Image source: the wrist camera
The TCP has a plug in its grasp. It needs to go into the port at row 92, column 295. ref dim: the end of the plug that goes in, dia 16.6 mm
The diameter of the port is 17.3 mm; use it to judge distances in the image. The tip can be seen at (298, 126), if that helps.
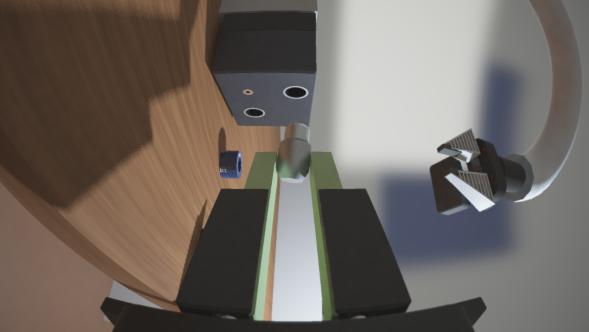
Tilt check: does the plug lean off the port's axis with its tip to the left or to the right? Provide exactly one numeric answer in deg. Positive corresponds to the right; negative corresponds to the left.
6

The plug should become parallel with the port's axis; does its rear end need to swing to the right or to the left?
Right

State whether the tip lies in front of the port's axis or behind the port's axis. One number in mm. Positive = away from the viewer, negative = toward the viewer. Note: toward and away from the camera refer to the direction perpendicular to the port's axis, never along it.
-22.0

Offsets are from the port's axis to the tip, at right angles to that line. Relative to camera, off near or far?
Near
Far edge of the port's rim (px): (295, 97)
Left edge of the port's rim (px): (285, 92)
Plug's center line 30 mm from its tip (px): (292, 168)
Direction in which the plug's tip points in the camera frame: [0.12, -0.96, 0.24]
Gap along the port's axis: 39.3 mm
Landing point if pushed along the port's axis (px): (299, 77)
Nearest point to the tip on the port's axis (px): (294, 137)
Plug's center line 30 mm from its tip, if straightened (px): (297, 169)
